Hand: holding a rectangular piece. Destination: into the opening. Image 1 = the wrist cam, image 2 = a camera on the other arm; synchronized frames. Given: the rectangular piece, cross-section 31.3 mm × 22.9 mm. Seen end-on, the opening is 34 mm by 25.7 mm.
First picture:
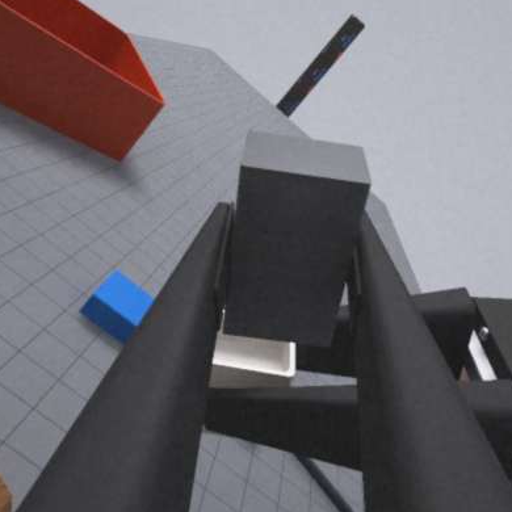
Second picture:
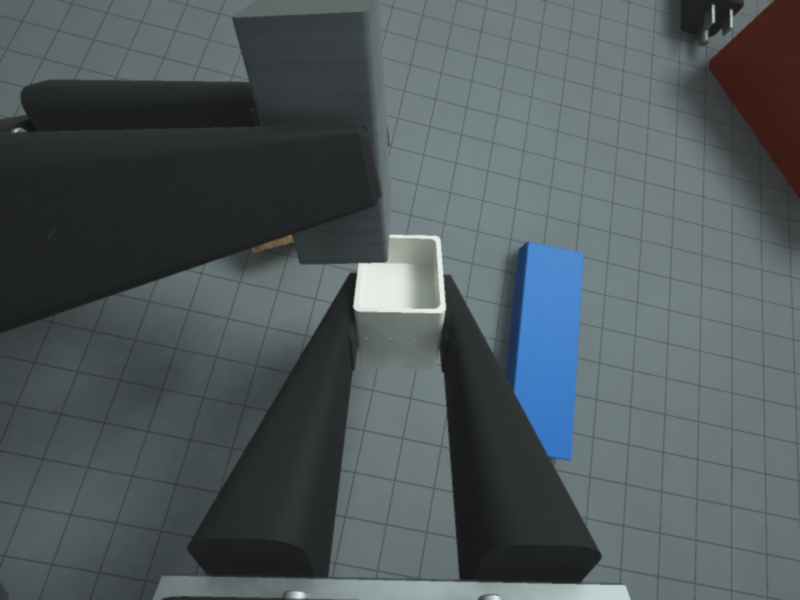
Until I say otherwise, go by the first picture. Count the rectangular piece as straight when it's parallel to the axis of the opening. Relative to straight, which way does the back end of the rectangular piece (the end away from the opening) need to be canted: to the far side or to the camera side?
Far side
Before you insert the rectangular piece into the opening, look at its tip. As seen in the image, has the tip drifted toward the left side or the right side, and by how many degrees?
The right side, 3.5 degrees
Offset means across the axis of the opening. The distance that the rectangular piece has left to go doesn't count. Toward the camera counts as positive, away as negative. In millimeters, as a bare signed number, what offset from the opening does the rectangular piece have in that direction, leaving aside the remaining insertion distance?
13.8
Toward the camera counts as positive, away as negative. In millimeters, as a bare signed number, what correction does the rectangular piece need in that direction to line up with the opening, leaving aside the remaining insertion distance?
-13.8
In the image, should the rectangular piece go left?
Yes
